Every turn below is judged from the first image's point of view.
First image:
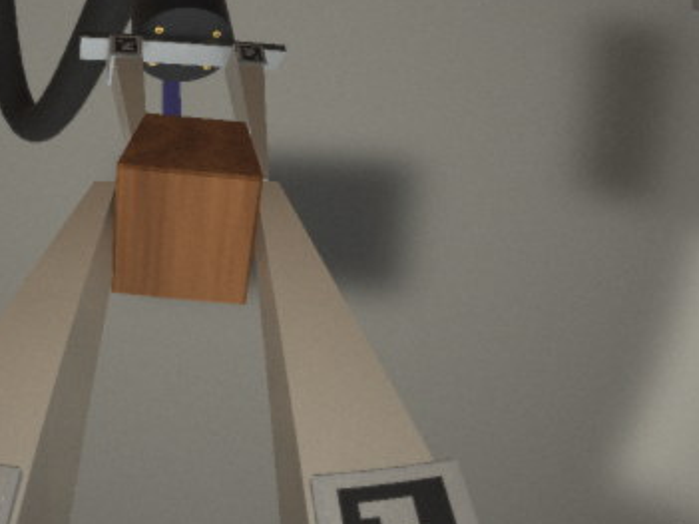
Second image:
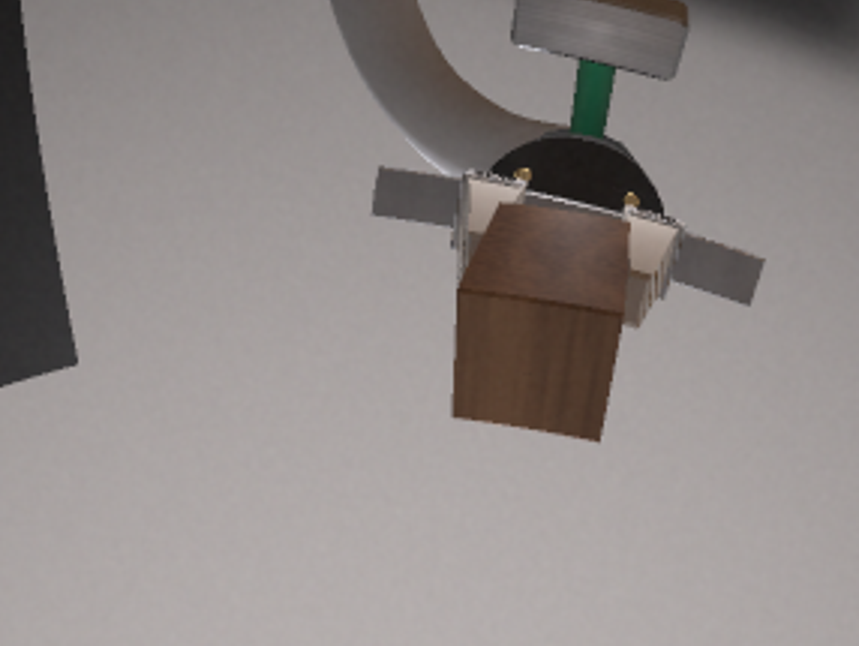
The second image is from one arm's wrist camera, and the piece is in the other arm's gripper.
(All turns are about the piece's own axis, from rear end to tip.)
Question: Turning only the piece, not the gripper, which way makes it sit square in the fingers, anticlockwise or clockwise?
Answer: anticlockwise
